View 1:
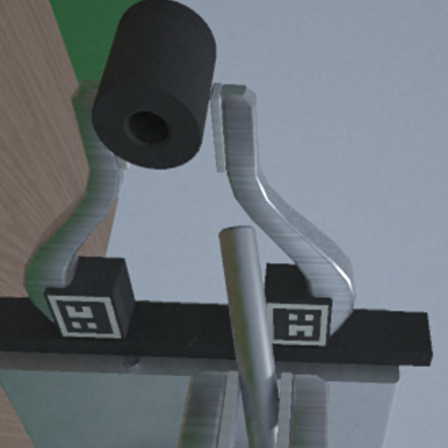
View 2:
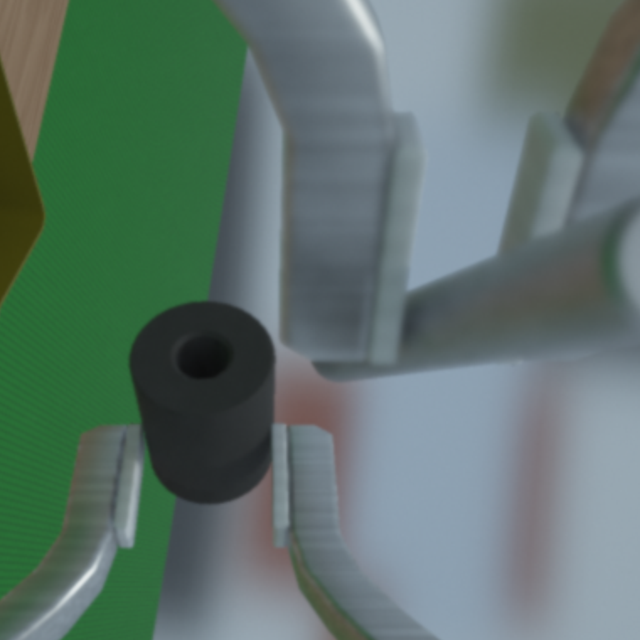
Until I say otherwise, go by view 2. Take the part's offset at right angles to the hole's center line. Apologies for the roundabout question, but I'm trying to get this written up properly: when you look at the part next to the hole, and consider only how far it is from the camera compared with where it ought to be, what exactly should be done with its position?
Move it farther from the camera
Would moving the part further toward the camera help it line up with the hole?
No
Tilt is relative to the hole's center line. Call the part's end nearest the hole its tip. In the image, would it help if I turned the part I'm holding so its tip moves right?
Yes
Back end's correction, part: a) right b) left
b
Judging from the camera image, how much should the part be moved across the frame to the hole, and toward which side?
16.1 mm toward the left
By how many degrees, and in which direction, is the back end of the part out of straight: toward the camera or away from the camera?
33°, toward the camera
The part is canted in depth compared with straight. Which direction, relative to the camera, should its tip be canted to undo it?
Toward the camera
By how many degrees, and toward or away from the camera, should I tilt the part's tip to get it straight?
33 degrees, toward the camera.
